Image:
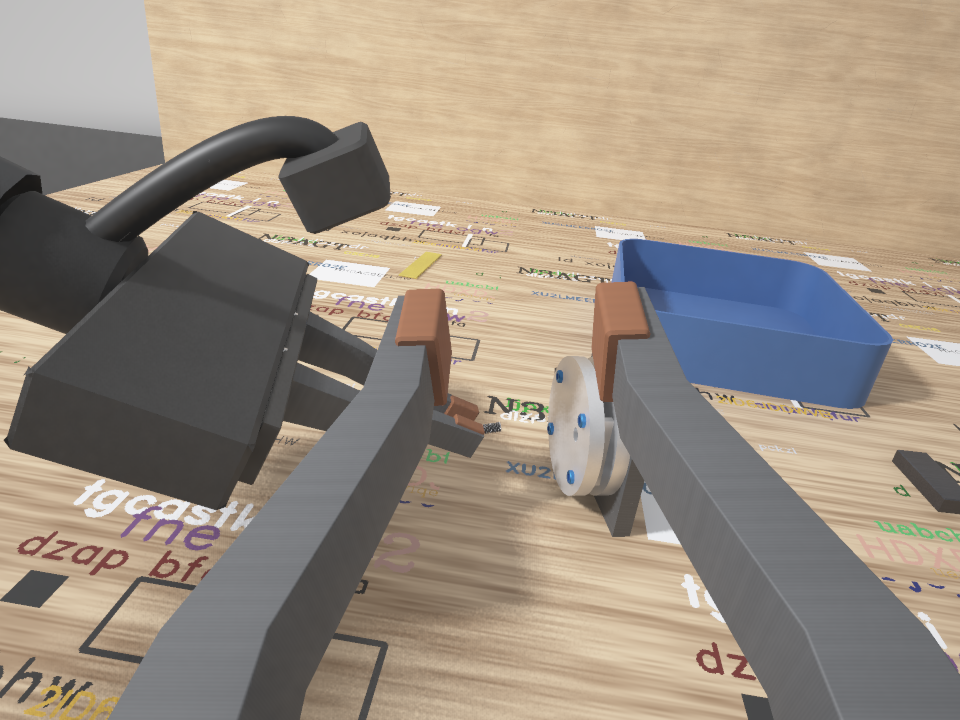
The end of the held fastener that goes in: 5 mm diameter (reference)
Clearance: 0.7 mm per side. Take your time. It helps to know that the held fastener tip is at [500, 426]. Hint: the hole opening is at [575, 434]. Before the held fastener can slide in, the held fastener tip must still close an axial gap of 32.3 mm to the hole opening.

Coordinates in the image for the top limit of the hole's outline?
[575, 427]

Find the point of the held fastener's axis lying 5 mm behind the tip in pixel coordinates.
[489, 428]

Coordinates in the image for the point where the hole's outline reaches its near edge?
[577, 434]

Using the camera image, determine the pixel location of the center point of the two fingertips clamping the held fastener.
[473, 431]

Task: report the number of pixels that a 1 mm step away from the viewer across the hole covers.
0.7

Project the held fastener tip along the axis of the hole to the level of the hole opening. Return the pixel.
[568, 427]

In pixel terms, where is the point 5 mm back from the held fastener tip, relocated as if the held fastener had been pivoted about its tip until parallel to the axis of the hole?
[489, 426]

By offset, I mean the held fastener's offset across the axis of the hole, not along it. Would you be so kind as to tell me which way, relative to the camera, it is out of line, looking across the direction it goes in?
Away from the camera

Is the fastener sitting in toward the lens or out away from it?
out

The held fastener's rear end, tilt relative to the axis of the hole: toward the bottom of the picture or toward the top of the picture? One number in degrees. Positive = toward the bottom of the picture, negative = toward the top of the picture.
9

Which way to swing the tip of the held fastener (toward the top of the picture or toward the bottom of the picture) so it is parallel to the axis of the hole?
Down

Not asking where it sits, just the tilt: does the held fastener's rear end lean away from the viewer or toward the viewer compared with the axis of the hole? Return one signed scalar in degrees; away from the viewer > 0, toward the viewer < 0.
5

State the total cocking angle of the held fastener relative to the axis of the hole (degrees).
10
